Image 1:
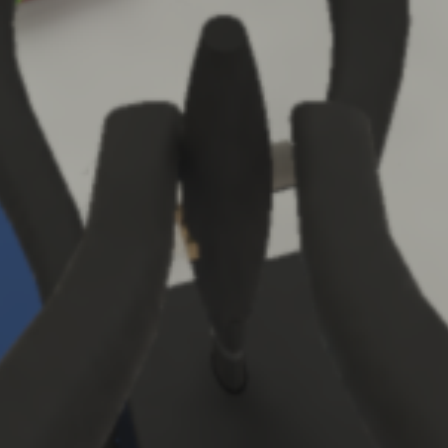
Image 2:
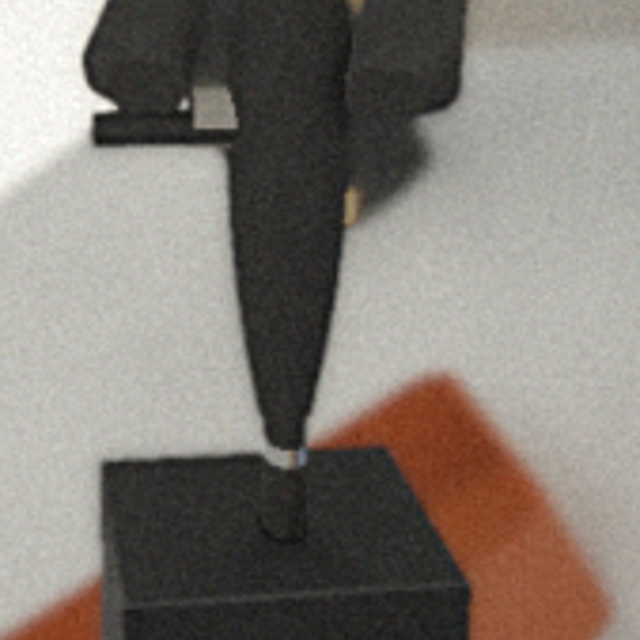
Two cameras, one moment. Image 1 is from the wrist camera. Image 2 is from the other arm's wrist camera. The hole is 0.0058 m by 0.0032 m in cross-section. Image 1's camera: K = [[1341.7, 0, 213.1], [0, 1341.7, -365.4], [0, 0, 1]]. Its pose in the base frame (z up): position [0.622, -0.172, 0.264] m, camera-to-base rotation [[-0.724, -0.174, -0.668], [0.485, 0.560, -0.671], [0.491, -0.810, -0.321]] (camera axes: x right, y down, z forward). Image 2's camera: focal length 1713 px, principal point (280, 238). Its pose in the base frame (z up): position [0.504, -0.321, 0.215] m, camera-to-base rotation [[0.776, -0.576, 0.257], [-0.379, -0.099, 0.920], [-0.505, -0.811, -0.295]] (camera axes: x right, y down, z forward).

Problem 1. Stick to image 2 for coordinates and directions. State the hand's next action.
It's lined up and straight, so slide it straight in.
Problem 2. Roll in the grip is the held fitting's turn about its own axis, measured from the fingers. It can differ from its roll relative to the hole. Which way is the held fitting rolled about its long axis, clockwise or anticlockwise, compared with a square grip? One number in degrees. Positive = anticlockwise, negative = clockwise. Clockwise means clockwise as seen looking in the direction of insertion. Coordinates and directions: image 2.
17
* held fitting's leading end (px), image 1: (228, 363)
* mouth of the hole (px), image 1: (229, 366)
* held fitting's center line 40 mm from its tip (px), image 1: (224, 76)
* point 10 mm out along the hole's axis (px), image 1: (228, 303)
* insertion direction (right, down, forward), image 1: [0.01, 0.86, 0.51]
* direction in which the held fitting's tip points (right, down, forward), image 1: [0.01, 0.86, 0.51]
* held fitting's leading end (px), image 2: (283, 523)
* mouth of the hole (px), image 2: (282, 524)
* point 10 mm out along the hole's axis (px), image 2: (284, 381)
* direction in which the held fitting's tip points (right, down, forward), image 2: [-0.01, 0.97, 0.26]
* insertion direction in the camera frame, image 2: [-0.01, 0.97, 0.26]
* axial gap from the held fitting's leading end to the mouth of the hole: 0.2 mm
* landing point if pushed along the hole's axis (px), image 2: (283, 525)
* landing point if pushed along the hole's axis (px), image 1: (228, 364)
